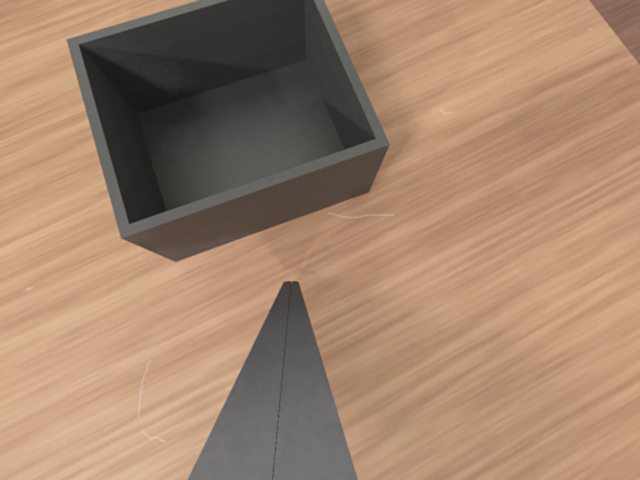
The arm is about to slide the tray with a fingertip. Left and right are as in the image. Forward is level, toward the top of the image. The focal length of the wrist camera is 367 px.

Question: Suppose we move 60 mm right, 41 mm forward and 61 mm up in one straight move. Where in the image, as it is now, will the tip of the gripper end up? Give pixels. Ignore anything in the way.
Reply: (464, 144)

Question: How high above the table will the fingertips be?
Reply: 70 mm

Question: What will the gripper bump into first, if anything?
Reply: Nothing

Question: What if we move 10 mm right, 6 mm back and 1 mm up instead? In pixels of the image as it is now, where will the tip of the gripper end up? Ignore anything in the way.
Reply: (313, 298)

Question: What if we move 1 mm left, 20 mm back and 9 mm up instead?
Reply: (287, 329)

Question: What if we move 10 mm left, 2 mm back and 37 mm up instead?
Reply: (259, 280)

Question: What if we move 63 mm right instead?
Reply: (425, 285)

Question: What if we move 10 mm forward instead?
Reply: (291, 264)

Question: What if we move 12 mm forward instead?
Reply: (292, 259)
